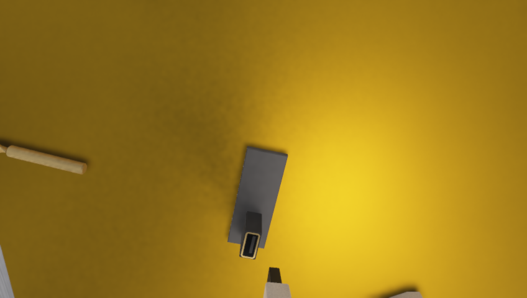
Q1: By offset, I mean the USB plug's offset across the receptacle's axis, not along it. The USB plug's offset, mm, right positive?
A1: 10.0 mm
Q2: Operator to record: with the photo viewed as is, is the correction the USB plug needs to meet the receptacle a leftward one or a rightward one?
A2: Leftward
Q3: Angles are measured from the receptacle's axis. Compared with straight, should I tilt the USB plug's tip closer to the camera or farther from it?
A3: Closer to the camera.
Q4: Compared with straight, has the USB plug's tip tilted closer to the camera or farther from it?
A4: Farther from the camera.
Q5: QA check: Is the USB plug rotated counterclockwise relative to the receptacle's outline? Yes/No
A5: Yes
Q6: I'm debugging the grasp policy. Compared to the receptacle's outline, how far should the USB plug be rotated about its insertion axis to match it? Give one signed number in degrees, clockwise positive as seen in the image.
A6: 4.0°
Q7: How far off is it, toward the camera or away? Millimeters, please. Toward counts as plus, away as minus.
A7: -7.9 mm
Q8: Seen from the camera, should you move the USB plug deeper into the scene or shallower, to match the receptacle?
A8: Shallower
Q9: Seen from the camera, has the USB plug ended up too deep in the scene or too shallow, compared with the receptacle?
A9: Too deep
